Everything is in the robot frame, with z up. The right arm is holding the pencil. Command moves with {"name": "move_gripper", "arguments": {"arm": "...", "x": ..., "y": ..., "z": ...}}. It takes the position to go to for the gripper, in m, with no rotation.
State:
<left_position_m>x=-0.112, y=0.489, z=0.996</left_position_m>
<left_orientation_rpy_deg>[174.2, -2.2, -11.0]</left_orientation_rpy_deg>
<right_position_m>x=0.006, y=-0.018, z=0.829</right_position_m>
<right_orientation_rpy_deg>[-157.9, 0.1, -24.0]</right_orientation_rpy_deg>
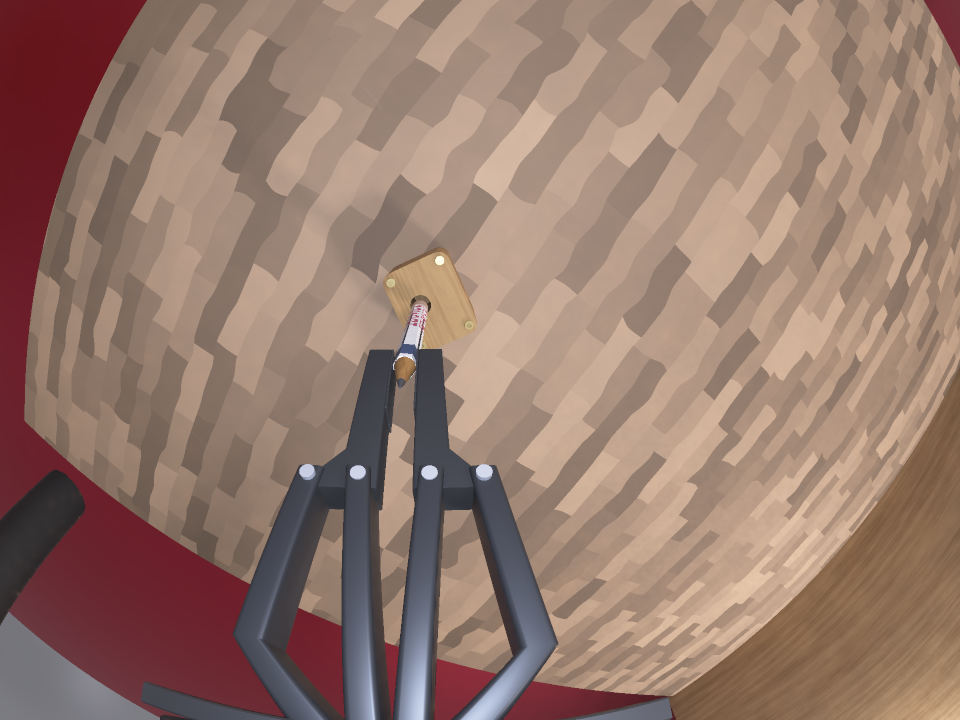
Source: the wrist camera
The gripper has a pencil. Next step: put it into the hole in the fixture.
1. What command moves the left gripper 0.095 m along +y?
{"name": "move_gripper", "arguments": {"arm": "left", "x": -0.112, "y": 0.584, "z": 0.996}}
